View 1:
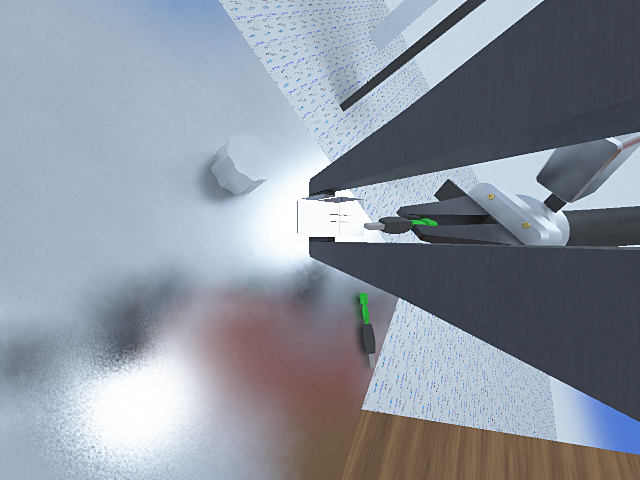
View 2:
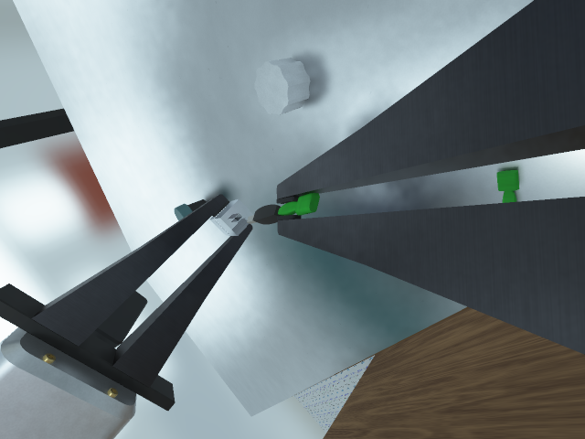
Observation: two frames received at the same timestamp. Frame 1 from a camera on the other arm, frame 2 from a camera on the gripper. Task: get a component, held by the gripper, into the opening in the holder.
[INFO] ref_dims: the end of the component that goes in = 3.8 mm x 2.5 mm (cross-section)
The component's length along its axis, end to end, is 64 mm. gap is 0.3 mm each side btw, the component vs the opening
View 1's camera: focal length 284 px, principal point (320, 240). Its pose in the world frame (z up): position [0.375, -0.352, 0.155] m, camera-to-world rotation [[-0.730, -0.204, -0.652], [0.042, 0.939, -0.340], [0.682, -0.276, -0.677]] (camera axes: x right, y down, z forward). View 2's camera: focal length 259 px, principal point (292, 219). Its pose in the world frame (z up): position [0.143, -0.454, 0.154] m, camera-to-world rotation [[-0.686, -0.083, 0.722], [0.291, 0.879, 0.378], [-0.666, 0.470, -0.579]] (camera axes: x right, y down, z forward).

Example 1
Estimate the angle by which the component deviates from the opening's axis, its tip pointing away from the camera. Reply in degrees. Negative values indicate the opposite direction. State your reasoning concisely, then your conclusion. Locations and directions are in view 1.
Tip at (366, 226)
50 mm back along its center line: (419, 223)
If it were straight, that would be at (422, 228)
The difference has a component of 3.4 px away from the camera
At about 1.55 px/mm, that's 3.4 / 1.55 = 2.2 mm
Its rear end leans asin(2.2 / 50) = 3° that way, so its tip points towards the camera
Answer: -3
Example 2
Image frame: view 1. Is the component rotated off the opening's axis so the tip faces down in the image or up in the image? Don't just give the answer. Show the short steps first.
Tip at (366, 226)
50 mm back along its center line: (419, 223)
If it were straight, that would be at (422, 228)
The difference has a component of 4.9 px up in the image
At about 1.7 px/mm, that's 4.9 / 1.7 = 2.9 mm
Its rear end leans asin(2.9 / 50) = 3° that way, so its tip points down in the image
Answer: Down
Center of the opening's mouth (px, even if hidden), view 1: (349, 218)
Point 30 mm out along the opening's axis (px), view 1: (390, 221)
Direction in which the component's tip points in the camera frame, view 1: [-0.74, 0.07, -0.67]
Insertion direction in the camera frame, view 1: [-0.77, 0.00, -0.64]
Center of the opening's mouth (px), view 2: (238, 217)
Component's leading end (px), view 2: (249, 220)
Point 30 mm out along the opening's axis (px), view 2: (260, 214)
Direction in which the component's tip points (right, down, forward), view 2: [-0.54, 0.12, 0.83]
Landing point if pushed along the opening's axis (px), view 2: (241, 221)
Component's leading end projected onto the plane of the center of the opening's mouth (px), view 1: (349, 226)
